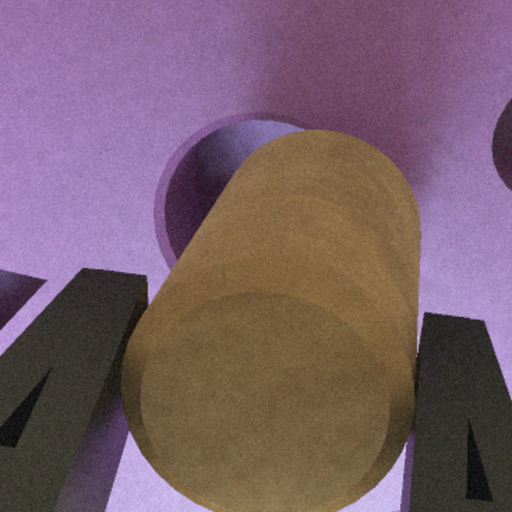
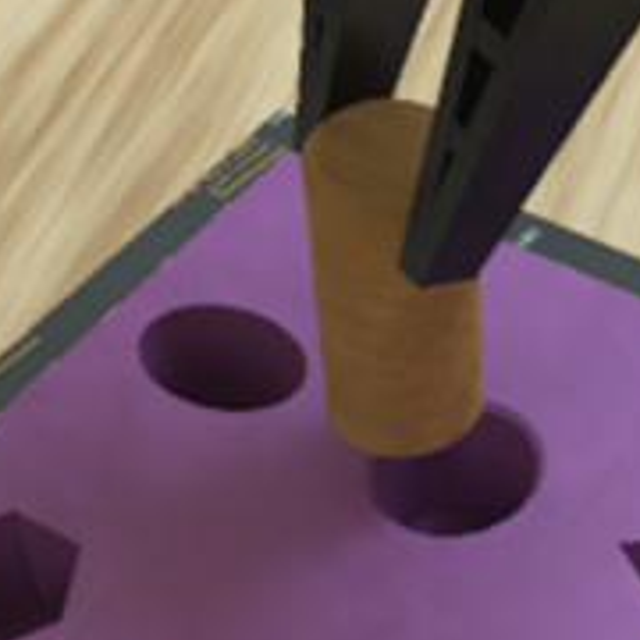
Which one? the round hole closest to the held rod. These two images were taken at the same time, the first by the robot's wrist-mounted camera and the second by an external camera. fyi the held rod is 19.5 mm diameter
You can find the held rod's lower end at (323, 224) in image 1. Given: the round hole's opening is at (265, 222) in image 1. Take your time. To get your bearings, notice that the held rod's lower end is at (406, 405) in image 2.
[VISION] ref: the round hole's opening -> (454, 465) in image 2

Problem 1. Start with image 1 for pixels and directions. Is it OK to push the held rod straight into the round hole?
No. Shift the held rod 6.6 mm to the left and 1.6 mm toward the bottom of the picture. Then push it straight in.
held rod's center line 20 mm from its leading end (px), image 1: (302, 291)
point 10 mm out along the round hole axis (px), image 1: (254, 248)
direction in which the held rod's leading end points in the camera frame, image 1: [-0.06, -0.39, 0.92]
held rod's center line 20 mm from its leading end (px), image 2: (398, 291)
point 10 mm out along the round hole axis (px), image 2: (448, 412)
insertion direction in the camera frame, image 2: [-0.01, 0.77, 0.63]
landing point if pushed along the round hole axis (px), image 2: (411, 444)
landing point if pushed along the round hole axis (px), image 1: (327, 206)
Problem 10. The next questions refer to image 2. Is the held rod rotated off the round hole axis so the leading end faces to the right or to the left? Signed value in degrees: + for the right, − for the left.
-2
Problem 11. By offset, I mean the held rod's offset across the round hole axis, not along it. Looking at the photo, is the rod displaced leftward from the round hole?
Yes
